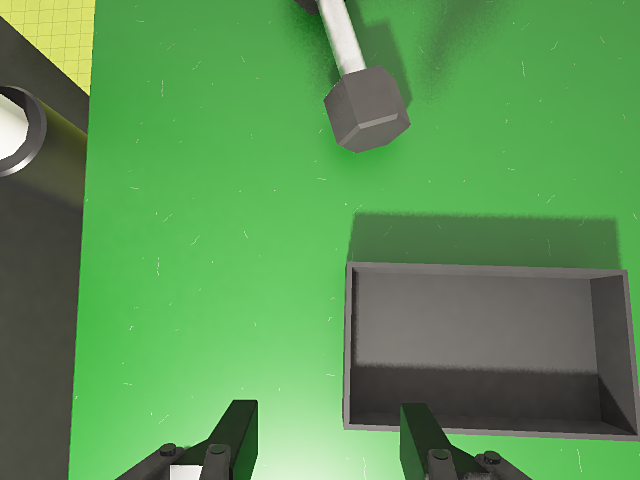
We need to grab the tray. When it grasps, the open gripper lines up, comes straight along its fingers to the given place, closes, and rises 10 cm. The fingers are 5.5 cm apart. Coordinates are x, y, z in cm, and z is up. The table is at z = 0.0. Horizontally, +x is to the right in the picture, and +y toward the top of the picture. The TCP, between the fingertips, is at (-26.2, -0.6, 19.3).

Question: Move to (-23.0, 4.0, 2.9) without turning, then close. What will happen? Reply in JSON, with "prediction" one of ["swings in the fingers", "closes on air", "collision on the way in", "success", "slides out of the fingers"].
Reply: {"prediction": "success"}

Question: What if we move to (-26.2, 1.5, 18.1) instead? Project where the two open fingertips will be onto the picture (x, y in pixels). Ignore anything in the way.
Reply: (264, 368) and (393, 371)

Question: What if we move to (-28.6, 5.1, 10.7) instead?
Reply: (246, 291) and (335, 292)

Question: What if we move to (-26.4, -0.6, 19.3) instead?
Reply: (254, 430) and (396, 433)

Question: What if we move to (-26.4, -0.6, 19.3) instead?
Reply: (255, 428) and (397, 431)

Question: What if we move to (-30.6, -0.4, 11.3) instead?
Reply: (206, 386) and (300, 388)

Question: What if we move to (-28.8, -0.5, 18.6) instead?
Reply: (198, 421) and (333, 423)
